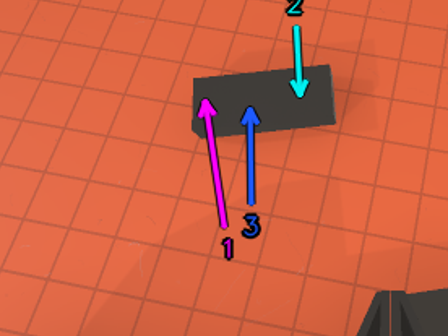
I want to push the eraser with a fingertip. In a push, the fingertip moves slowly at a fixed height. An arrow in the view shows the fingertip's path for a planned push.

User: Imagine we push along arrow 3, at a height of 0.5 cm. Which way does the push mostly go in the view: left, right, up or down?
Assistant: up

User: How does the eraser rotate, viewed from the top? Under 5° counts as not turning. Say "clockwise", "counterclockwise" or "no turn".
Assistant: clockwise
